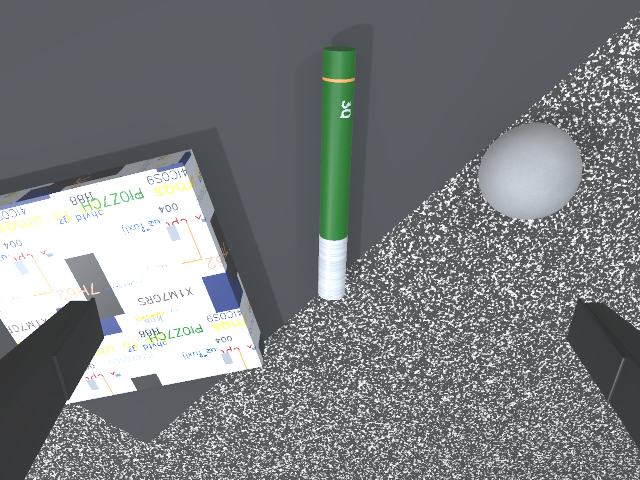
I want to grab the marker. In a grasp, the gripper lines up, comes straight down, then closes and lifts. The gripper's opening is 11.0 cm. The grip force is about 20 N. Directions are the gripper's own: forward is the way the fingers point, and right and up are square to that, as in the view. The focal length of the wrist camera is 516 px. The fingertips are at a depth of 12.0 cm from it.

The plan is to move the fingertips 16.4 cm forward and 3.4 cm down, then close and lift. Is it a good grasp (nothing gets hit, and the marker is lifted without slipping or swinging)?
Yes.

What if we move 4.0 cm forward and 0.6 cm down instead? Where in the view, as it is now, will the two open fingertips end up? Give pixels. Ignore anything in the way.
(151, 254) and (511, 255)

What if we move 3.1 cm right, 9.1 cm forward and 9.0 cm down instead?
(275, 354) and (509, 355)
